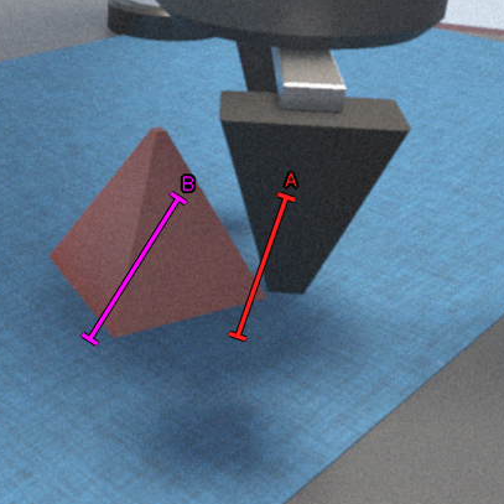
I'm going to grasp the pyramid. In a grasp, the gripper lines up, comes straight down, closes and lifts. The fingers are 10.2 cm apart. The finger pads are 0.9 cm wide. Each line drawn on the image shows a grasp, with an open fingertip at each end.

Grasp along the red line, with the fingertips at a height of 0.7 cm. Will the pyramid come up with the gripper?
No
